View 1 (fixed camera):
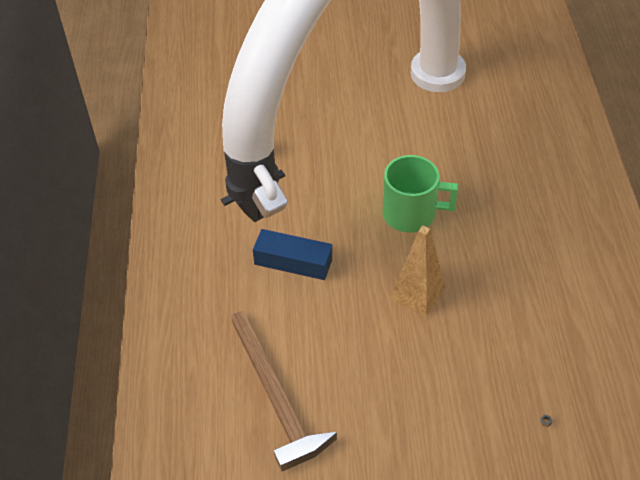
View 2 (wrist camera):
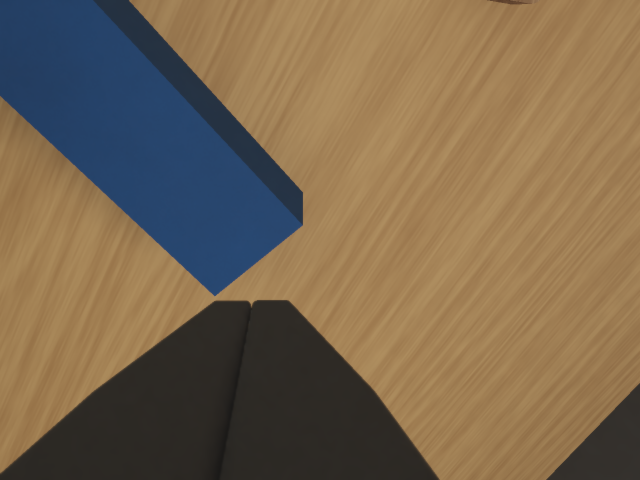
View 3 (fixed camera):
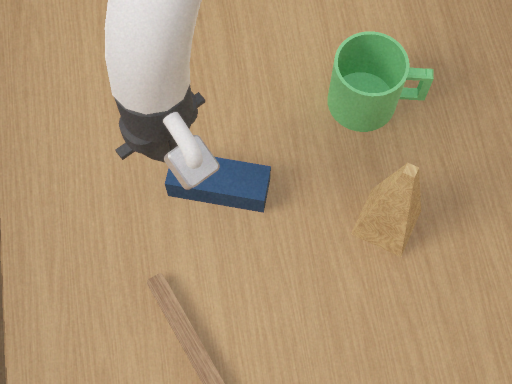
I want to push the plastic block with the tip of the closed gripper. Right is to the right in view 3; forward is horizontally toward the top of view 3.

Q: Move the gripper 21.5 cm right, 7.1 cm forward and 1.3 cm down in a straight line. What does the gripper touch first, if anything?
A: Nothing
